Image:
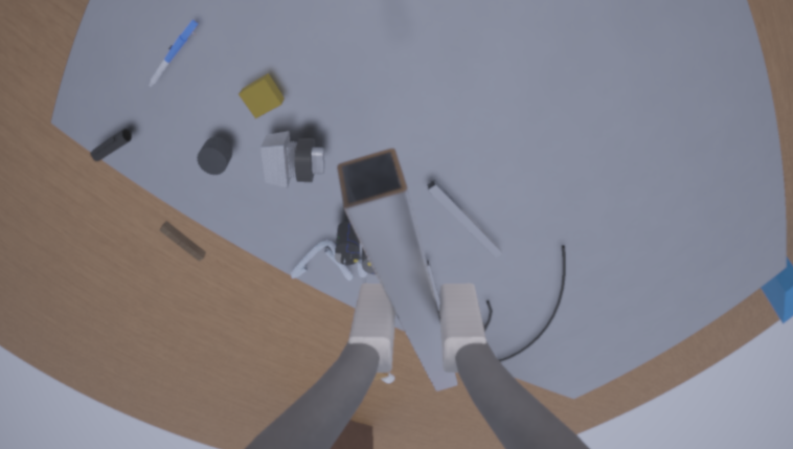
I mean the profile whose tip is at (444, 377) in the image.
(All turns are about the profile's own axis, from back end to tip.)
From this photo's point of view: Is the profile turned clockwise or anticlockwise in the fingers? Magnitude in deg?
Anticlockwise, 14°

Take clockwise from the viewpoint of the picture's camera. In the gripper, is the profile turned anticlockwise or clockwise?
Anticlockwise

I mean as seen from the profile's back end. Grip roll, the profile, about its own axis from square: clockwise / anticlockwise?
Anticlockwise
